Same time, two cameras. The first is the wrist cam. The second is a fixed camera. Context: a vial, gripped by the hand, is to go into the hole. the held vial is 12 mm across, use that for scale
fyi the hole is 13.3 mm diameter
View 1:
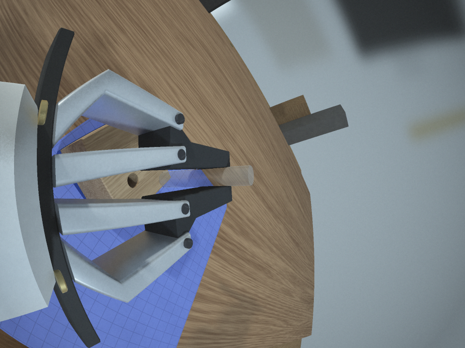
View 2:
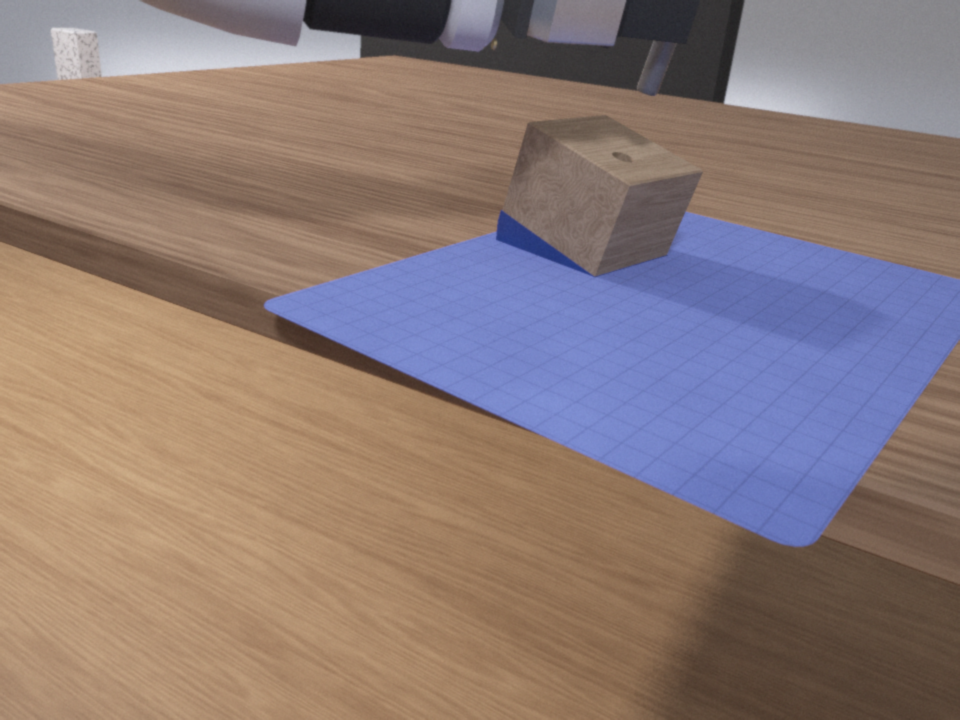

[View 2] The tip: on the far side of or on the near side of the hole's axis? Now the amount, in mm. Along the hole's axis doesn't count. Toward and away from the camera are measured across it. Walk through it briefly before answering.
View 2: tip at [646, 92], hole at [623, 157]
View 1: tip at [163, 179], hole at [133, 180]
Let g be the gap along the axis, d the offset away from view 2's camera, and s the offset to the right in view 2
s ≈ -0.3 mm
In view 2 it looks 36.9 mm out along the axis: 0.95 g + 0.32 d = 36.9
In view 1 it looks 0.3 mm across the axis (down is positive): -0.89 d + 0.45 s = 0.3
Solving: g = 39.0 mm, d = -0.5 mm
=> 0.5 mm to the near side
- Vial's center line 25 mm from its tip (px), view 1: [190, 178]
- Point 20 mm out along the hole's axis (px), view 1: [147, 179]
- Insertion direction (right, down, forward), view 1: [-0.92, 0.05, 0.38]
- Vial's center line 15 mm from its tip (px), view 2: [656, 65]
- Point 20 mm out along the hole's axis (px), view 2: [635, 124]
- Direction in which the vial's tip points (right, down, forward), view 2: [-0.24, 0.78, 0.57]
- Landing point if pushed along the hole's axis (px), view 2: [622, 157]
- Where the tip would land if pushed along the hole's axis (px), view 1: [132, 180]
